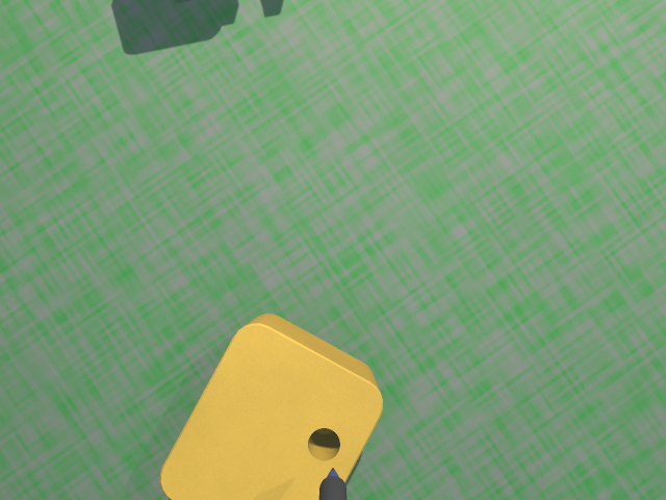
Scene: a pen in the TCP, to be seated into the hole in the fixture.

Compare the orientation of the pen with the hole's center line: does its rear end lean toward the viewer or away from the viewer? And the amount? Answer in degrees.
2 degrees away
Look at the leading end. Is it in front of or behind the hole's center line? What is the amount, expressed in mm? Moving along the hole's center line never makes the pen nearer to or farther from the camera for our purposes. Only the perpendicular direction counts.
1 mm behind
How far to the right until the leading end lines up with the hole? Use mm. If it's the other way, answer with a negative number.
-3
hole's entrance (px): (324, 444)
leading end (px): (332, 468)
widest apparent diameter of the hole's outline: 33 px
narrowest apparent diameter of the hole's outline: 32 px
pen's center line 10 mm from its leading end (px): (332, 483)
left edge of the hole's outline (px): (307, 444)
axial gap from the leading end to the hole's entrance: 20 mm
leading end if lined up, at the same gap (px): (323, 467)
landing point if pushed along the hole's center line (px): (332, 445)
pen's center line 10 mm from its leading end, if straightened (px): (333, 482)
